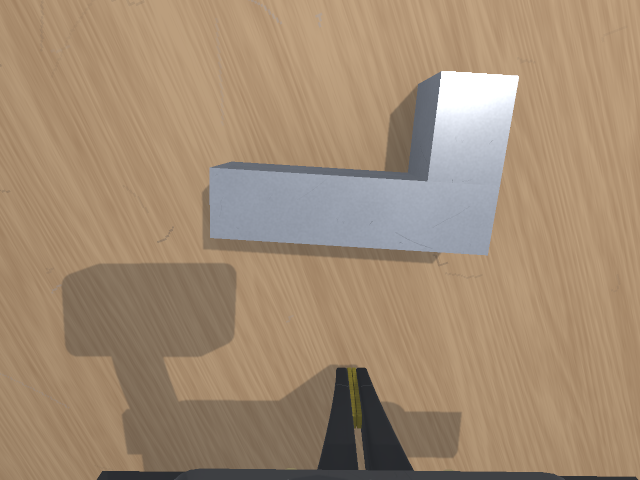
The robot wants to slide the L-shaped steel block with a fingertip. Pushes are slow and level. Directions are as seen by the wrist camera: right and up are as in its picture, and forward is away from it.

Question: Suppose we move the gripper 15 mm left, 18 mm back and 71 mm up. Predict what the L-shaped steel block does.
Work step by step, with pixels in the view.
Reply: The push goes from (351, 373) to (310, 168).
In the view, it goes mostly up.
The center of mass is at (376, 186). Projected to the push's height, it's at (373, 183).
The push's line passes left of the center of mass.
Pushing up, left of the center of mass, turns it clockwise.
Answer: It slides, and turns clockwise by about 30° (seen from above).
